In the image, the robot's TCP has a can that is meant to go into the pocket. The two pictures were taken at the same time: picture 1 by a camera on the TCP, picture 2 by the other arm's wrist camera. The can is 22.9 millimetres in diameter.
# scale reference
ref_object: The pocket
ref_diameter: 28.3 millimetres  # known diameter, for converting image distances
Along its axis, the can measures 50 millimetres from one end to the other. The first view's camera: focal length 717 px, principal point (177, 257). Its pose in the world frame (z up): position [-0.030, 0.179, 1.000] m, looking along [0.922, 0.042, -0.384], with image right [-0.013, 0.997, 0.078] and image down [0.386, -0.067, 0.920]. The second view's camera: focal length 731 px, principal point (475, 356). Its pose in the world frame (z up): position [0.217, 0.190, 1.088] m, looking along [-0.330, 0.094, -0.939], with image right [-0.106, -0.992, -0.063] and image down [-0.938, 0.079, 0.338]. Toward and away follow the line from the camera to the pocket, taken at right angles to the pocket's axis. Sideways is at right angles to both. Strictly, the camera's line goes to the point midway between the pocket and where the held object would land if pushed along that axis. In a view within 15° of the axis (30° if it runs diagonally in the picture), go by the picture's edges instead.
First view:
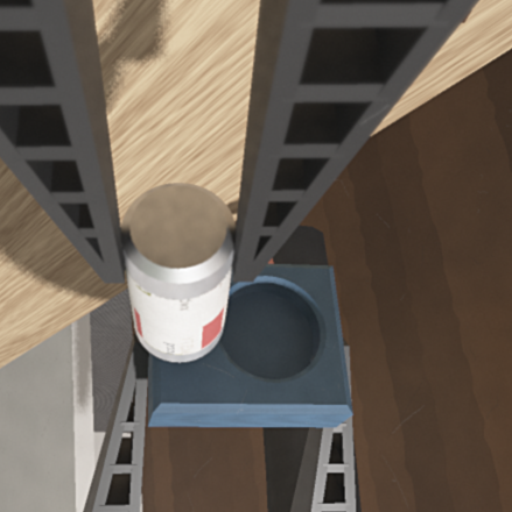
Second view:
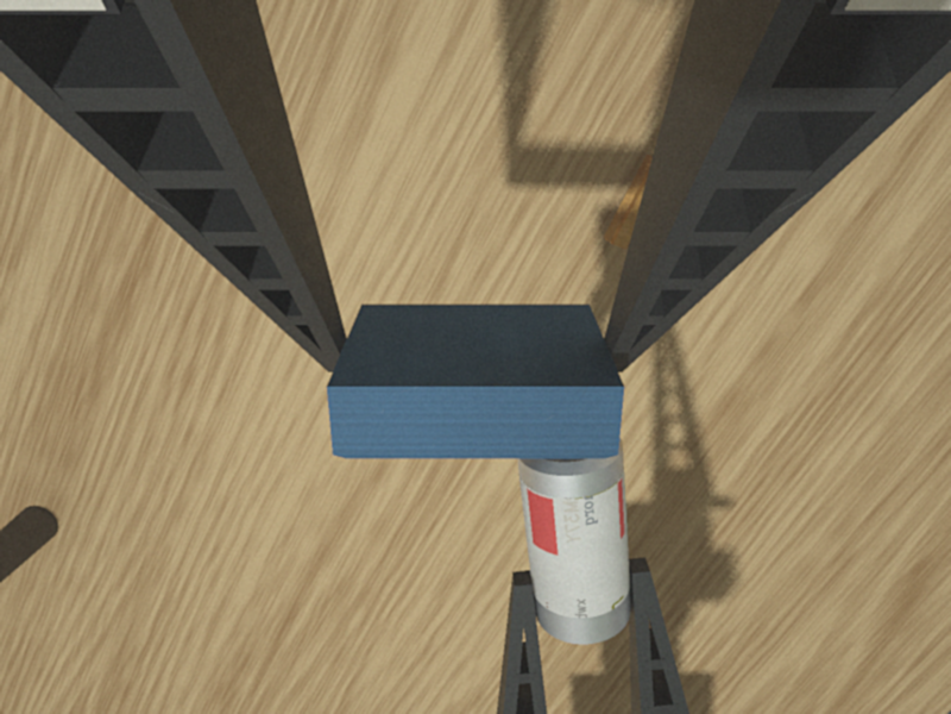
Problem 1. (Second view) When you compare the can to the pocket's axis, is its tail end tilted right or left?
Right
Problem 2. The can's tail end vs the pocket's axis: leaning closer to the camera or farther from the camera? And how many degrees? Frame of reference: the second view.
Farther, 1°
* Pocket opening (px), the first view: (270, 327)
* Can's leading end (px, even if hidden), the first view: (179, 322)
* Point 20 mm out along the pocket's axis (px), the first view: (289, 297)
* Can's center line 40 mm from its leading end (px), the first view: (178, 249)
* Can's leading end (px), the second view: (568, 438)
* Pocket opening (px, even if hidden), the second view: (448, 406)
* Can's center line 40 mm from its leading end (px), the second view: (580, 583)
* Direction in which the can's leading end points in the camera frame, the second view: [-0.12, -0.91, -0.41]
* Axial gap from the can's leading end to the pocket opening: 7 mm
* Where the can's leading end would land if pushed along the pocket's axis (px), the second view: (570, 410)
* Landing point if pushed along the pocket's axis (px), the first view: (176, 331)
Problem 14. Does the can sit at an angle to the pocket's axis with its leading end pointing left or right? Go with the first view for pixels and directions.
Right
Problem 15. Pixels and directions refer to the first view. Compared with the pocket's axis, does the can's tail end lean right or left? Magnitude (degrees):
Left, 7°
